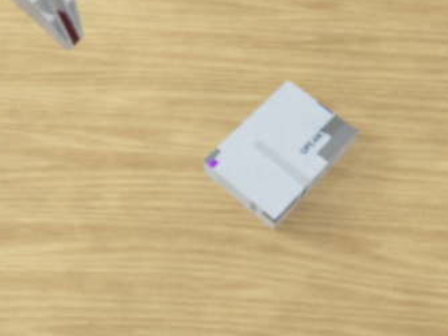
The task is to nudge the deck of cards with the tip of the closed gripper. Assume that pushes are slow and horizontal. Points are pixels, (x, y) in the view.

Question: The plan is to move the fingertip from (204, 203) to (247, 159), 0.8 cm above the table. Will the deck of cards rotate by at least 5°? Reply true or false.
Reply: true
